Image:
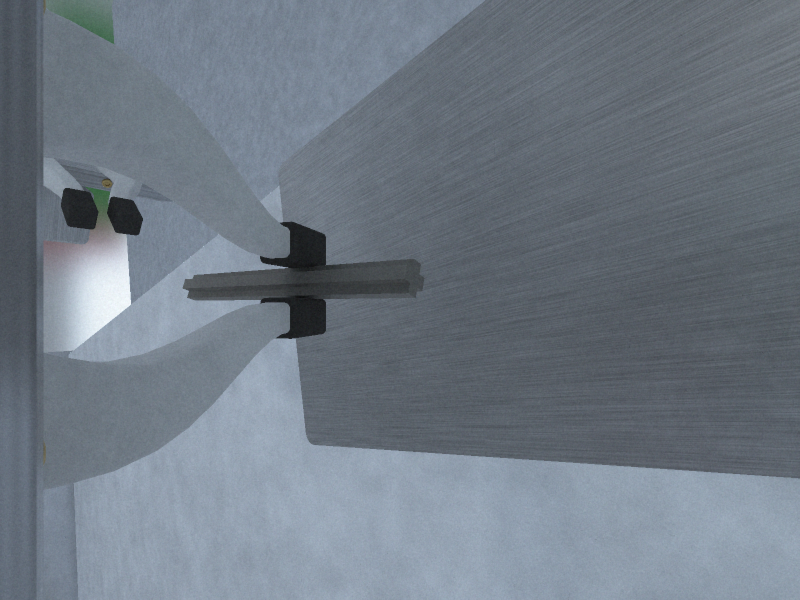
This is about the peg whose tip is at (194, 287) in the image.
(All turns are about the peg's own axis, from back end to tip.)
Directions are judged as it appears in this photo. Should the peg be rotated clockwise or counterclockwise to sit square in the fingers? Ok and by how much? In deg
17 degrees counterclockwise
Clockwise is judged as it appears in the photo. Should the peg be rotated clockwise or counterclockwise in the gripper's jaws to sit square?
counterclockwise
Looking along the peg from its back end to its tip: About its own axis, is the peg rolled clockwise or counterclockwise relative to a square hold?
clockwise
